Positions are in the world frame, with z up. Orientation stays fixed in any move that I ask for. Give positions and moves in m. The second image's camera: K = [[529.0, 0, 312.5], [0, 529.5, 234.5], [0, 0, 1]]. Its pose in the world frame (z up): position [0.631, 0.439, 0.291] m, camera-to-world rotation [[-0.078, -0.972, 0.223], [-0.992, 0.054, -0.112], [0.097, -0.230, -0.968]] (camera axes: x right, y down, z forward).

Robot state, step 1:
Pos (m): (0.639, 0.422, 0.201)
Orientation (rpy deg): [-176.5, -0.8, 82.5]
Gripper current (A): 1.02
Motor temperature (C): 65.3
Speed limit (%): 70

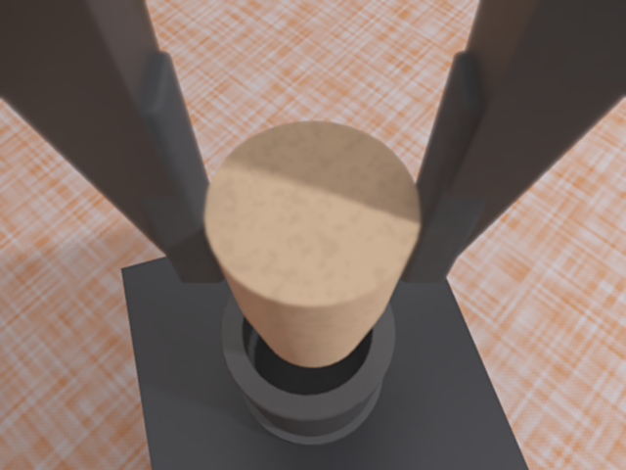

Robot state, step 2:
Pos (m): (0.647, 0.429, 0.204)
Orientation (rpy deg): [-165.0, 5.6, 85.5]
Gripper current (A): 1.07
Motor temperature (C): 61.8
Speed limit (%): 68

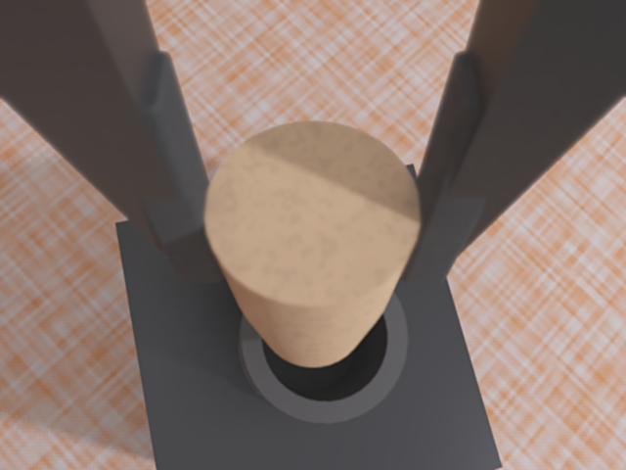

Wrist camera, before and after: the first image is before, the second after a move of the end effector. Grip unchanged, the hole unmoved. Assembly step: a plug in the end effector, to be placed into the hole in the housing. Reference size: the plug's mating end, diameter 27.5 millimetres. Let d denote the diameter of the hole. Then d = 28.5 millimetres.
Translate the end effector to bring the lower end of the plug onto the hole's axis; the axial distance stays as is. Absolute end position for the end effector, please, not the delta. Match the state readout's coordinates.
(0.643, 0.426, 0.204)
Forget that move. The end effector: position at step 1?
(0.639, 0.422, 0.201)
